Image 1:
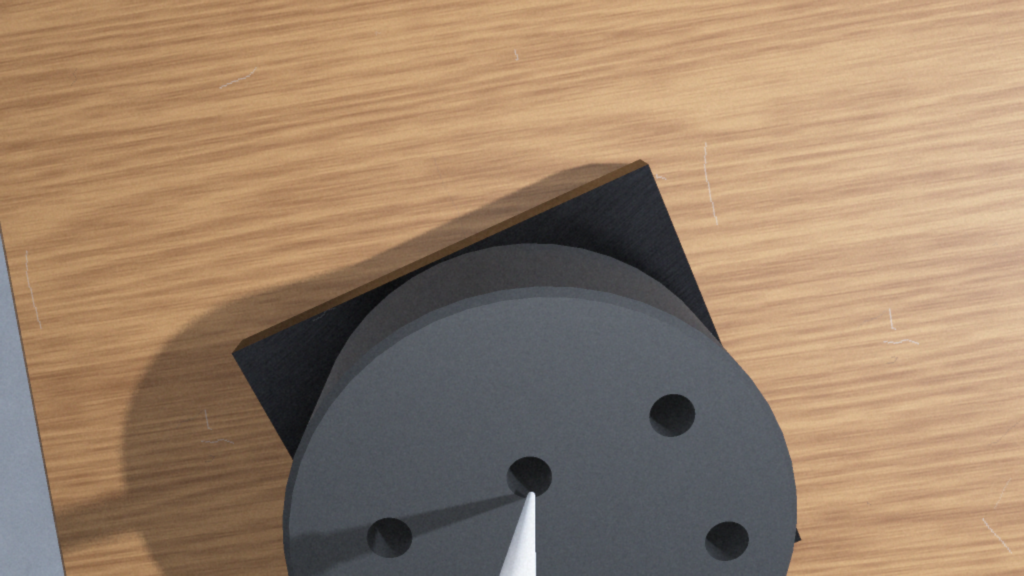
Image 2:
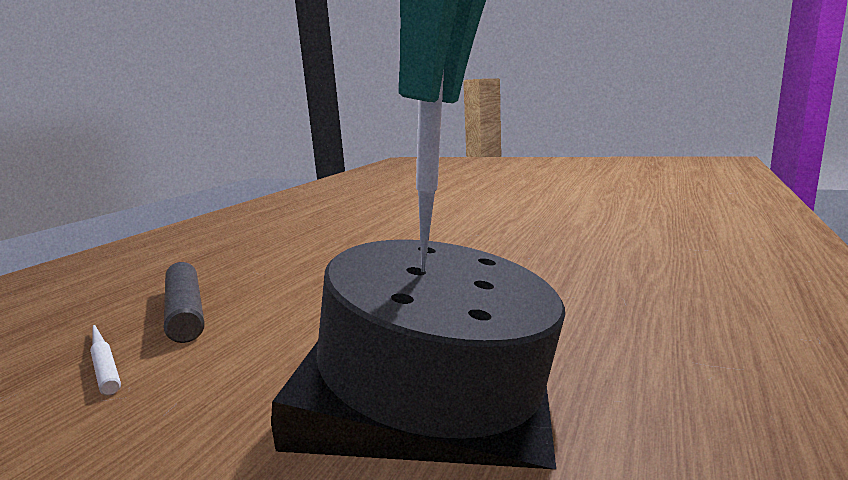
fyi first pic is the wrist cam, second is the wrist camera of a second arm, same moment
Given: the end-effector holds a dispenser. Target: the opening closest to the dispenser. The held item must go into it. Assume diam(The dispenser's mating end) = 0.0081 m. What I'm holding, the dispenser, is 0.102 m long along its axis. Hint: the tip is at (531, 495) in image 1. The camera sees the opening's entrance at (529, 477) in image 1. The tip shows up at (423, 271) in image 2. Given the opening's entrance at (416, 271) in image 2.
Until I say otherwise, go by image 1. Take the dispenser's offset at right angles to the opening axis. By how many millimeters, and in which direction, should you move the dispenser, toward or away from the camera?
4 mm toward the camera
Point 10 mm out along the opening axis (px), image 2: (419, 252)
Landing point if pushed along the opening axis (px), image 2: (422, 273)
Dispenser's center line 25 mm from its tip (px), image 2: (425, 225)
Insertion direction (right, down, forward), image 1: [-0.05, -0.25, 0.97]

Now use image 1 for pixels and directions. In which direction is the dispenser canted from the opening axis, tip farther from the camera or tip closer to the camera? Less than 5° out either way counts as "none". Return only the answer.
none

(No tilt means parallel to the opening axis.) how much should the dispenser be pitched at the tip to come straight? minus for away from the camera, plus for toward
+3°
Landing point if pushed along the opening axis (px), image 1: (530, 492)

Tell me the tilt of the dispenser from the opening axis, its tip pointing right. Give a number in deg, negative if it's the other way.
8

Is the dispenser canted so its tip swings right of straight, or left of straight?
Right
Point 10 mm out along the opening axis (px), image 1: (532, 499)

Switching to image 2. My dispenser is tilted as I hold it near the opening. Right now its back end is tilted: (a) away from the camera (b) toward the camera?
b

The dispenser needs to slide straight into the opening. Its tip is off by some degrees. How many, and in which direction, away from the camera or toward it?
6 degrees, away from the camera.
